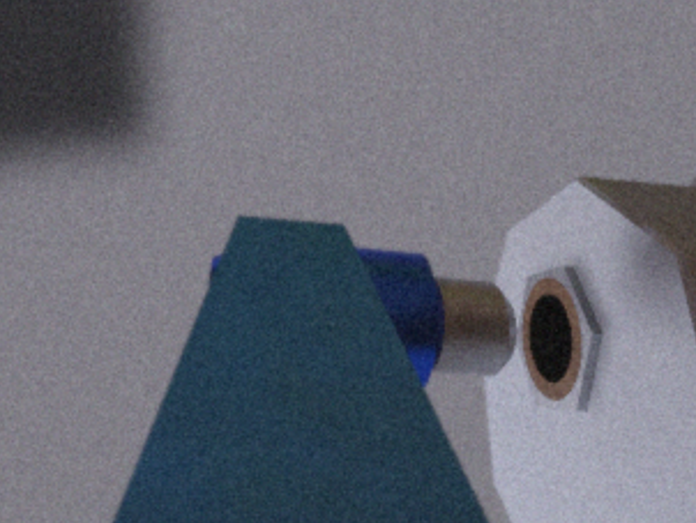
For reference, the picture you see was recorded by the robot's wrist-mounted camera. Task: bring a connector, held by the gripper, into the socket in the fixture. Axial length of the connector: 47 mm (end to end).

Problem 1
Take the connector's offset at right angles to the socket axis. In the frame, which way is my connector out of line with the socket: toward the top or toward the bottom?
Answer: top
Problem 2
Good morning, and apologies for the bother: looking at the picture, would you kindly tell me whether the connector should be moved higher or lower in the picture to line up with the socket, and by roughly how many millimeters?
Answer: Lower, by 0.7 mm
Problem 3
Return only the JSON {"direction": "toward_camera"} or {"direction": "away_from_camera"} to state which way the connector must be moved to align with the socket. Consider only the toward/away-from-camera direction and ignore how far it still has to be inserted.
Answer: {"direction": "away_from_camera"}
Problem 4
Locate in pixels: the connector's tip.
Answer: (502,329)
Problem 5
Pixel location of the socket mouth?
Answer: (549,337)
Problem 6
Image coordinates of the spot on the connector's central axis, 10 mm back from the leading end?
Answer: (440,324)
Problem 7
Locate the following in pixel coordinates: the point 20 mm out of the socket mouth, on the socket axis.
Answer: (438,329)
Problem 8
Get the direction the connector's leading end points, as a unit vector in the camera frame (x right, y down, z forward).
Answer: [0.99, 0.11, 0.06]
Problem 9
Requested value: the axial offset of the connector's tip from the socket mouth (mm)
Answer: 13.1 mm
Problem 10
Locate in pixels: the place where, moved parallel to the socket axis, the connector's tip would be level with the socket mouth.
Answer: (582,335)
